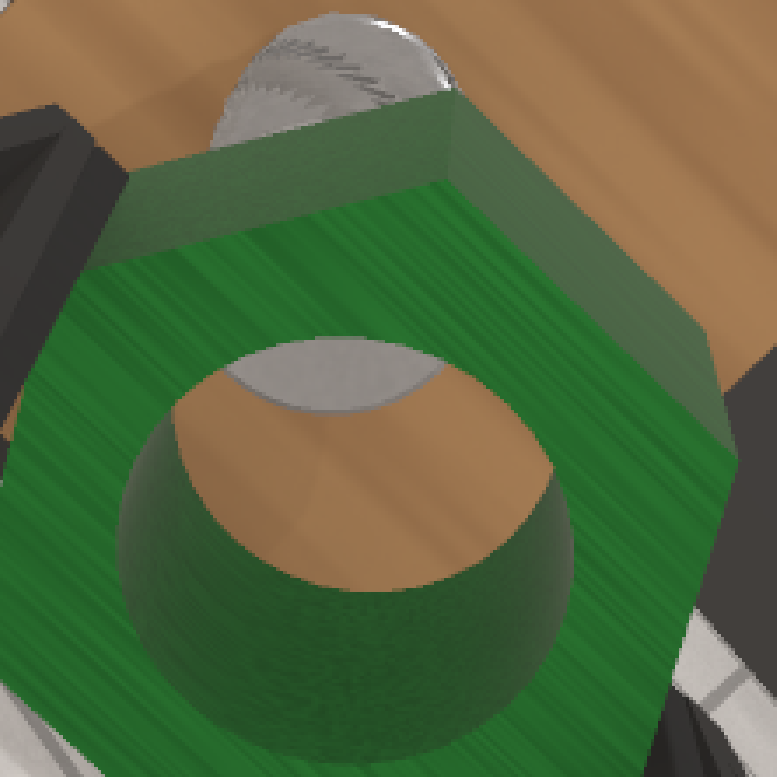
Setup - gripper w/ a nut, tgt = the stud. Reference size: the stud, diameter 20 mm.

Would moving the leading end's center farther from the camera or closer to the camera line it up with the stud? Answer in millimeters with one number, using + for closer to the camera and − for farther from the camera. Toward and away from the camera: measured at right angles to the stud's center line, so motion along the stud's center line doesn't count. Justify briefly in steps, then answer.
Leading end at (367, 409), stud at (331, 271)
Gap along the axis ≈ 19.4 mm
Pushed straight on, it lands at (374, 296)
Its miss has a component of 21.3 px farther from the camera
Scale that way ≈ 15.45 px/mm
Offset = 21.3 / 15.45 = 1.4 mm
So: 1.4
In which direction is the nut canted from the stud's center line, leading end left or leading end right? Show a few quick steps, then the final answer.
Leading end at (367, 409)
10 mm back along its center line: (354, 489)
If it were straight, that would be at (363, 484)
The difference has a component of 8.1 px left
At about 20.44 px/mm, that's 8.1 / 20.44 = 0.4 mm
Its tail end leans asin(0.4 / 10) = 2° that way, so its leading end points right
So: Right
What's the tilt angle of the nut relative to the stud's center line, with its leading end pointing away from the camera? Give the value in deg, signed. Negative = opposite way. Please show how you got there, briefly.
If it were straight, the nut would be seen about 21° from end-on
It's seen about 23° from end-on
Its tail end leans 23 - 21 = 2° farther from the camera, so its leading end points closer to the camera
So: -2
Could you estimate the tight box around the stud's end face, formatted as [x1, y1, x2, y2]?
[186, 131, 474, 408]
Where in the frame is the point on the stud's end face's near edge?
(343, 130)
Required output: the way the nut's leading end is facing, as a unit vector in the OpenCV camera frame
[0.04, -0.18, 0.98]
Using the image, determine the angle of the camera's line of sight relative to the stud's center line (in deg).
17 degrees
